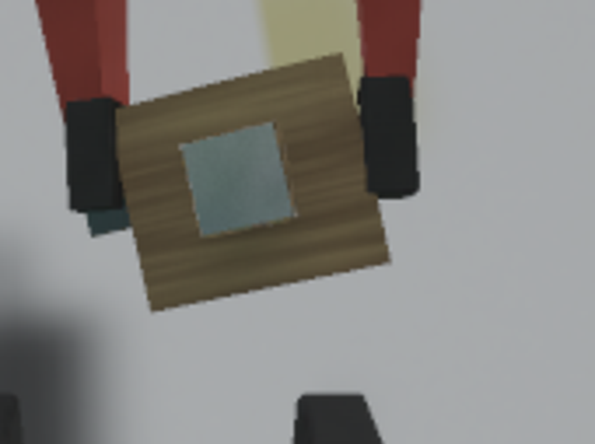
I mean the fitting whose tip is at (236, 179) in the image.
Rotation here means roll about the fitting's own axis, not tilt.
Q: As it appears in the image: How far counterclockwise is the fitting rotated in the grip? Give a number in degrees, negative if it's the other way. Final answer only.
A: 9

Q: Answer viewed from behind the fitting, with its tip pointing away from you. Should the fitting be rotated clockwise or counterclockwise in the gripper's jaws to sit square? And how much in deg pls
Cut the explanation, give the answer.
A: counterclockwise, 9°

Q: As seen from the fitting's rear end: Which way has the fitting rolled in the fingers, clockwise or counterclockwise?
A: clockwise

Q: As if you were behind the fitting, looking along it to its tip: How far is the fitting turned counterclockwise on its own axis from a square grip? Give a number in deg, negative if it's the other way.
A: -9
